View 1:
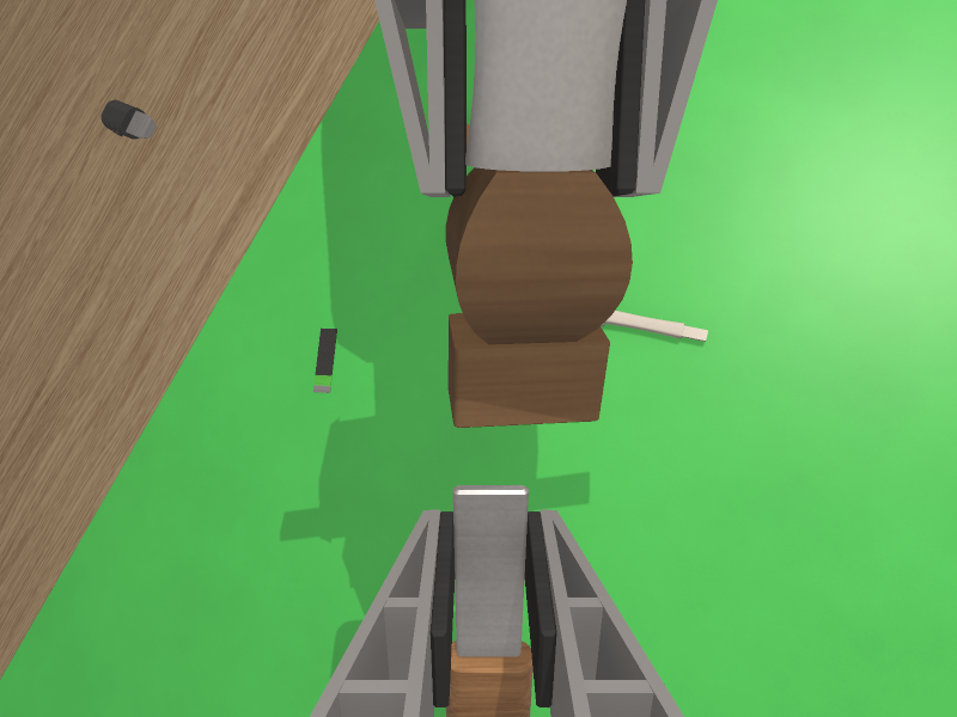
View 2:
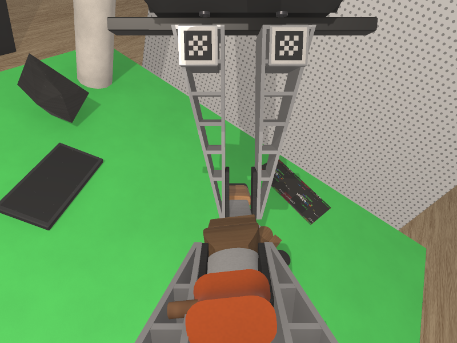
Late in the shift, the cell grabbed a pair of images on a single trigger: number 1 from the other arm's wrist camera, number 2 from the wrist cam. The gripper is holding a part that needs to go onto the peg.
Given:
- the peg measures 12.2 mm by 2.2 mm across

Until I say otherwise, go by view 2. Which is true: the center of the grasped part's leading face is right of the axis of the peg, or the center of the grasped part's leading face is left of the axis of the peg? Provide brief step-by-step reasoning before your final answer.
Leading end at [233, 227], peg at [241, 220]
Gap along the axis ≈ 16.8 mm
Pushed straight on, it lands at [233, 217]
Its miss has a component of 7.9 px left
Scale that way ≈ 1.97 px/mm
Offset = 7.9 / 1.97 = 4.0 mm
=> Left
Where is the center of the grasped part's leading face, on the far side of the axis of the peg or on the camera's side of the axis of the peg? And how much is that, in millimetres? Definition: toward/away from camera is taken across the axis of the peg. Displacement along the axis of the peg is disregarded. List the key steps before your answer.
View 2: leading end at [233, 227], peg at [241, 220]
View 1: leading end at [521, 404], peg at [490, 487]
Let g be the gap along the axis, d the offset away from view 2's camera, and s the offset to the right in view 2
s ≈ -4.0 mm
In view 2 it looks 2.8 mm out along the axis: 0.3 g + 0.95 d + 0.04 s = 2.8
In view 1 it looks 11.8 mm out along the axis: 0.77 g + 0.64 d - 0.08 s = 11.8
Solving: g = 16.7 mm, d = -2.2 mm
=> Camera's side, 2.2 mm
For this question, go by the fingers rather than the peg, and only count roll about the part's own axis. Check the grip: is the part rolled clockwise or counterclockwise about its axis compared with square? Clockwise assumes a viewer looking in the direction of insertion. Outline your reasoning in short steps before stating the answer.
Across its leading end, its midline runs from [211, 230] to [256, 225]
Square in the fingers, that would run from [211, 227] to [256, 228]
So it's rolled about 7° counterclockwise
=> Counterclockwise
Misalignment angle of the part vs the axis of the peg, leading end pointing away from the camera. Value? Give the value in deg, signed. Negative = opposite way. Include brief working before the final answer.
If it were straight, the part would be seen about 19° from end-on
It's seen about 17° from end-on
Its tail end leans 19 - 17 = 2° towards the camera, so its leading end points away from the camera
=> 2
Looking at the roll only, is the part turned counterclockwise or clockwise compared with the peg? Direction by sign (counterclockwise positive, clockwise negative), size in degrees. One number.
7
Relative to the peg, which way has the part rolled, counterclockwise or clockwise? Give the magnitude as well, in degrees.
Counterclockwise, 7°
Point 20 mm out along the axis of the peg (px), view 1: [492, 379]
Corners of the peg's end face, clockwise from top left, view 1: [456, 485], [524, 485], [524, 489], [456, 489]
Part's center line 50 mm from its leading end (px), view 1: [550, 12]
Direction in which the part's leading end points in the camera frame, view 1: [-0.03, 0.87, 0.50]
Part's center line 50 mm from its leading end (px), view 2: [232, 280]
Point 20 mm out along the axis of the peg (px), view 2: [243, 234]
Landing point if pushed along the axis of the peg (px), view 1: [517, 494]
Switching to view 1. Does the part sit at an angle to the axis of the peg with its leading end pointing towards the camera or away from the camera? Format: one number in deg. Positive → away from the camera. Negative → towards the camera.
1
